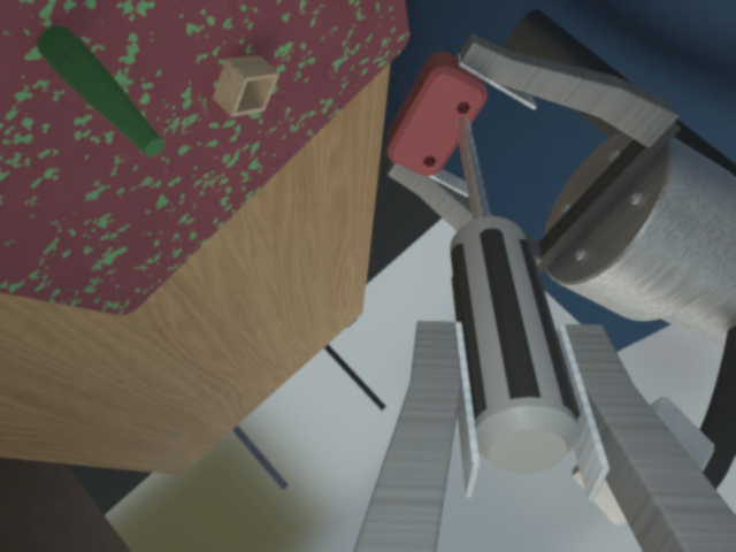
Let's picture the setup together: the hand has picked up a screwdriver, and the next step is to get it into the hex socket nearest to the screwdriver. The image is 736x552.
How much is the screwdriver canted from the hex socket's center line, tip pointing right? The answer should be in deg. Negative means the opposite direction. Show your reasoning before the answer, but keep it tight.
Tip at [462, 121]
50 mm back along its center line: [476, 191]
If it were straight, that would be at [477, 194]
The difference has a component of 0.8 px left
At about 3.23 px/mm, that's 0.8 / 3.23 = 0.2 mm
Its rear end leans asin(0.2 / 50) = 0° that way
Answer: 0
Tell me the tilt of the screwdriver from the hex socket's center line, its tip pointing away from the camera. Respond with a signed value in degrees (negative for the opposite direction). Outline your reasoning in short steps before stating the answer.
If it were straight, the screwdriver would be seen about 27° from end-on
It's seen about 26° from end-on
Its rear end leans 27 - 26 = 1° towards the camera, so its tip points away from the camera
Answer: 1
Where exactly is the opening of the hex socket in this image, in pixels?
[463, 108]
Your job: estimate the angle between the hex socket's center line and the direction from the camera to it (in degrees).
26°
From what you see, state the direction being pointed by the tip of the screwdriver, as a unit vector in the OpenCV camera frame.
[0.03, -0.64, 0.77]
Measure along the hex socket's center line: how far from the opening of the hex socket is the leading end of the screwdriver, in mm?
11.2 mm
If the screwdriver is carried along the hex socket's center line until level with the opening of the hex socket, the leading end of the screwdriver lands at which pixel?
[459, 108]
